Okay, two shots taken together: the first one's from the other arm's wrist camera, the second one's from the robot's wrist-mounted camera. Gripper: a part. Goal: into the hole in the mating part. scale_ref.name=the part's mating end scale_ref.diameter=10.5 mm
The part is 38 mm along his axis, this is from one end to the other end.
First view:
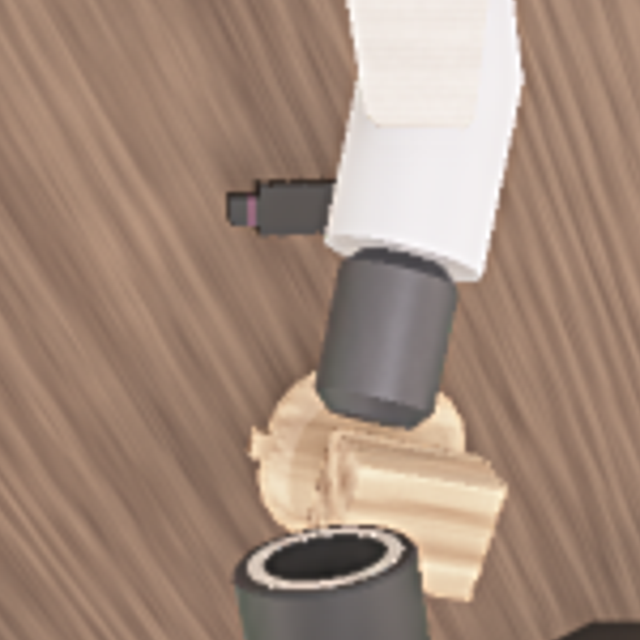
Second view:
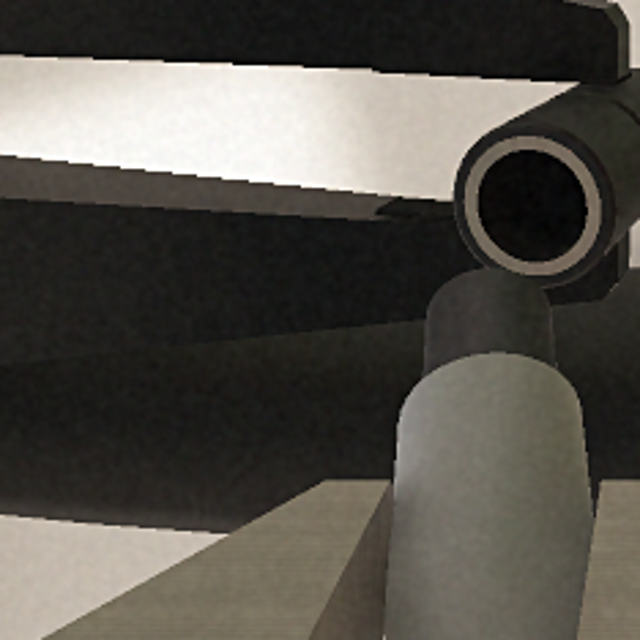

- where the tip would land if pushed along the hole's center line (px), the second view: (536, 263)
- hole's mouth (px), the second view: (531, 206)
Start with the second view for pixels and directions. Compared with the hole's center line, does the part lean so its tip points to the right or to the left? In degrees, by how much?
21 degrees left
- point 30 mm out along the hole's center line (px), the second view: (384, 317)
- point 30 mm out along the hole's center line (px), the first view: (269, 214)
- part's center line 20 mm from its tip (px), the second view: (492, 484)
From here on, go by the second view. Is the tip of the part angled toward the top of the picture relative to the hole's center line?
yes
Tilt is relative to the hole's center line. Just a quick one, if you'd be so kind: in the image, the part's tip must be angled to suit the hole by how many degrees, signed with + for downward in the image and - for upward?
+19°
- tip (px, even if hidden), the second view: (488, 306)
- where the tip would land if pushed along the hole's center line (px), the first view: (388, 548)
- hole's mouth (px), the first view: (325, 557)
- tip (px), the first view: (370, 420)
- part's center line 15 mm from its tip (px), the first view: (405, 248)
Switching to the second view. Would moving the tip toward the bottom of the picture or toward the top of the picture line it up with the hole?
up
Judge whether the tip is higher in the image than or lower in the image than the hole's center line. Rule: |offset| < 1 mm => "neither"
lower
